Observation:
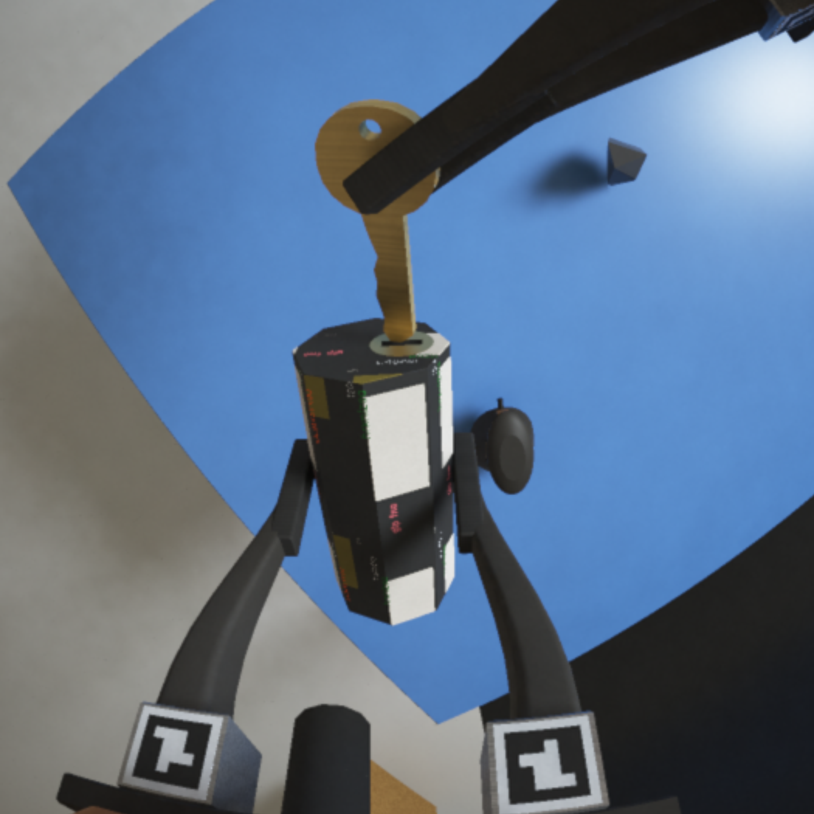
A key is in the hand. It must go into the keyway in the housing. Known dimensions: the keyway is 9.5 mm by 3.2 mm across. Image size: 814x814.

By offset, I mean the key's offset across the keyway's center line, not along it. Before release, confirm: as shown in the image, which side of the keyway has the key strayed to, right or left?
Left
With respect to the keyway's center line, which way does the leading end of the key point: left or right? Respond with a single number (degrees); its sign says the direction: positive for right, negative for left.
1
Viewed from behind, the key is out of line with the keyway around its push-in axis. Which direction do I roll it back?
Counterclockwise
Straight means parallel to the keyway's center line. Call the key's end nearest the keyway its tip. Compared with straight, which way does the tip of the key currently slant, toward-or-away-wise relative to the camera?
Away from the camera
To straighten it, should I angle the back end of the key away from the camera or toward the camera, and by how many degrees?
Away from the camera, 21 degrees
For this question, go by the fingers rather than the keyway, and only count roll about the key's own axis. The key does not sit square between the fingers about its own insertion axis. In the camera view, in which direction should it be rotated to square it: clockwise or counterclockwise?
Clockwise
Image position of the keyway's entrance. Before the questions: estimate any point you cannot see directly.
[401, 342]
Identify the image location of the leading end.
[397, 338]
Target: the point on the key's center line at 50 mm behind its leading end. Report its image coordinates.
[374, 136]
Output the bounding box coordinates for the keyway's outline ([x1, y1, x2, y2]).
[380, 339, 422, 346]
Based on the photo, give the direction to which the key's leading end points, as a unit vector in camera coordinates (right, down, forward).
[0.07, 0.64, 0.77]
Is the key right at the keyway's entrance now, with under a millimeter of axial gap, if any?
yes
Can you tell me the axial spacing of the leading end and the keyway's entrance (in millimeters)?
0.7 mm
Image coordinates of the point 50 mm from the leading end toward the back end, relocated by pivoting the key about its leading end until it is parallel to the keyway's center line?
[380, 118]
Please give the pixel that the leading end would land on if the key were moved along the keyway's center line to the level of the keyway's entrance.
[397, 341]
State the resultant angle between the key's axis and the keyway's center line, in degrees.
21 degrees
